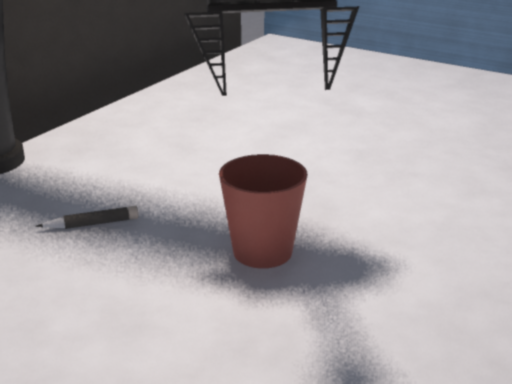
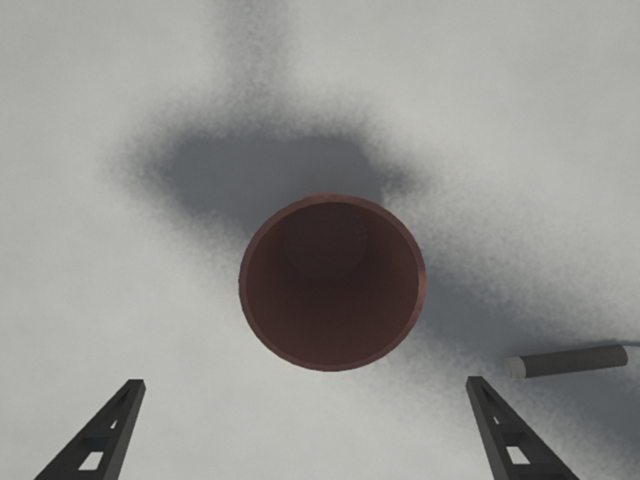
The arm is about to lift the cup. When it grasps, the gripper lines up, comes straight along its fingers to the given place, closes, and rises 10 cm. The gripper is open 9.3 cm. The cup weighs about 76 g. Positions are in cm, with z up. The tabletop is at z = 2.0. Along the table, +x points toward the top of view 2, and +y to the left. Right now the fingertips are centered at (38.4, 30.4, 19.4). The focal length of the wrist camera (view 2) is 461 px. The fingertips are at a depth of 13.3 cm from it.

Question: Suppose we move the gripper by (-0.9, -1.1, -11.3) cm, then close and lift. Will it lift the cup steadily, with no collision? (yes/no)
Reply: yes

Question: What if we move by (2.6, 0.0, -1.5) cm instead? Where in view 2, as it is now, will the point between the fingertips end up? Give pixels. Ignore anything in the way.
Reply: (306, 279)

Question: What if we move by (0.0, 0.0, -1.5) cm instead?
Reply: (307, 356)
